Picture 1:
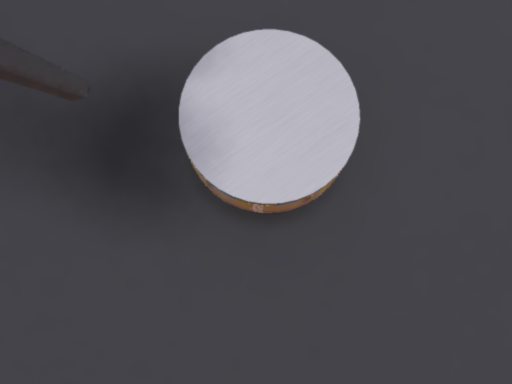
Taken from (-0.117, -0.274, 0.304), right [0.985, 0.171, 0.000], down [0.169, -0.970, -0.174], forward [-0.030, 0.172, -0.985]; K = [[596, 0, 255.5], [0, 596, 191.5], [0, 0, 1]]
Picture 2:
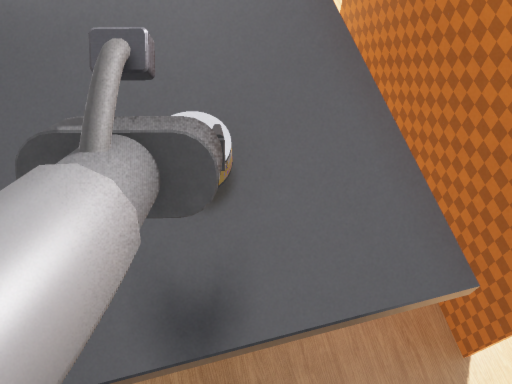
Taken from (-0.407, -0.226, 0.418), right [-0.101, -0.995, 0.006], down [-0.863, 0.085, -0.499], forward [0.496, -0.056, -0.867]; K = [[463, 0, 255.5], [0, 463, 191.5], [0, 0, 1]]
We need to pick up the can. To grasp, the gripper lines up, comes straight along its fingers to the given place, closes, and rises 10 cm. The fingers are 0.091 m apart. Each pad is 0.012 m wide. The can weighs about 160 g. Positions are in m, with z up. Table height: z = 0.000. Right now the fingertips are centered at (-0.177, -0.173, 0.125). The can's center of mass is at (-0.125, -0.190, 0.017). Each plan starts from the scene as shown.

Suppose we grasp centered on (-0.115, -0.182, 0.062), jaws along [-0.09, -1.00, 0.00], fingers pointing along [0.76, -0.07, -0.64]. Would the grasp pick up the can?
No.

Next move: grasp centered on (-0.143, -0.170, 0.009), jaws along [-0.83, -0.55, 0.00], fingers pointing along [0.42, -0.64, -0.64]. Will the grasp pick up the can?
No

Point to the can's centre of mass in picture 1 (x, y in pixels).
(268, 124)
